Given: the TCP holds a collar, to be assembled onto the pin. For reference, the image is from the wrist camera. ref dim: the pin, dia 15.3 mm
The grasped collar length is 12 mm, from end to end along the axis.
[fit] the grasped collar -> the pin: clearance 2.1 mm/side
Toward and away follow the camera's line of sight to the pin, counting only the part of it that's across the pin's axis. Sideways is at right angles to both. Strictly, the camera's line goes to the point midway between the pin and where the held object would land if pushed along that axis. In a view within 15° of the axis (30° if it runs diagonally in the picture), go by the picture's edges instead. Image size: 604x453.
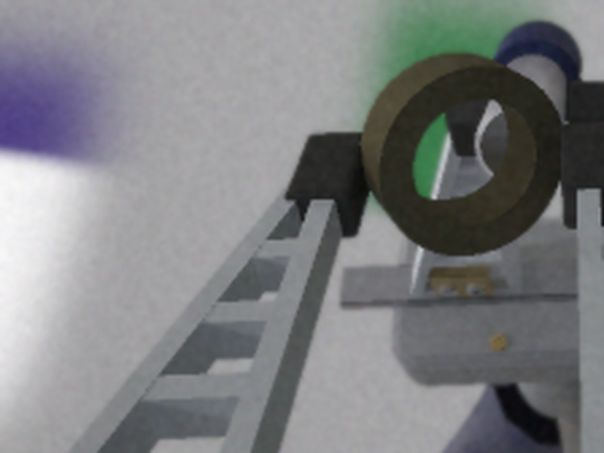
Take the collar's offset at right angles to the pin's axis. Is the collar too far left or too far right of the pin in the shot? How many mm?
Left, 10.7 mm
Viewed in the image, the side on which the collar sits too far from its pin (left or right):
Left
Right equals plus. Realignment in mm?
10.7 mm
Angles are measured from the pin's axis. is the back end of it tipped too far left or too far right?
right
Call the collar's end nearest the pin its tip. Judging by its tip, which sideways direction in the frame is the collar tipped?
Left
